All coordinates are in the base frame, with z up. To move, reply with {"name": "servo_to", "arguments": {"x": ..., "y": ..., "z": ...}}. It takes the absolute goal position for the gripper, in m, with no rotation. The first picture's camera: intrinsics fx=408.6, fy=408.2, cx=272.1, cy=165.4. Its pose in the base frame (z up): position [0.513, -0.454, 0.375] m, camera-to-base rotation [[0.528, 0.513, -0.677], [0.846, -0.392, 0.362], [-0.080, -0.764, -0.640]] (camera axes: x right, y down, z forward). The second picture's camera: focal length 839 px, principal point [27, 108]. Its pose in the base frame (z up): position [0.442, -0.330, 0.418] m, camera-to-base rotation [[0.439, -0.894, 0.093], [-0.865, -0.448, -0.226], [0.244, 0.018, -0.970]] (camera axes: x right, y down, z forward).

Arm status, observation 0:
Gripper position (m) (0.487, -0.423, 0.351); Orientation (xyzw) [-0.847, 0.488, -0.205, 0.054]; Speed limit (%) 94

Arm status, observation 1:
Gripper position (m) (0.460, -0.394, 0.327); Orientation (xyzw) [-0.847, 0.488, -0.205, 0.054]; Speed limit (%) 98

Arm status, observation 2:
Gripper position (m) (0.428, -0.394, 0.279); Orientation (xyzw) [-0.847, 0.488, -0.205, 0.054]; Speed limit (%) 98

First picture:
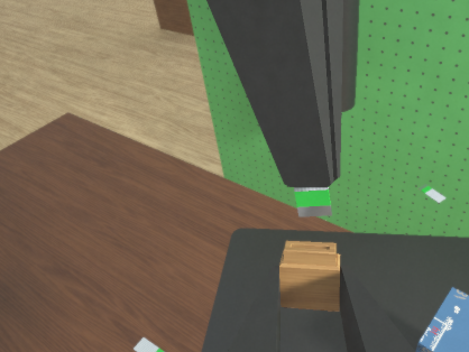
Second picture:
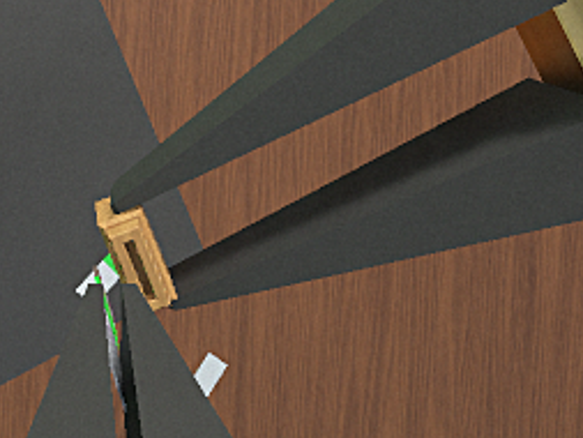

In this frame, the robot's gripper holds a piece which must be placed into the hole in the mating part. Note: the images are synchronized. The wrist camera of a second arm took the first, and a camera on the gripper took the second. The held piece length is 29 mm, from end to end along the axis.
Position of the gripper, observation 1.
(0.460, -0.394, 0.327)

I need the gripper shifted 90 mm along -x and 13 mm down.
{"name": "servo_to", "arguments": {"x": 0.338, "y": -0.394, "z": 0.266}}
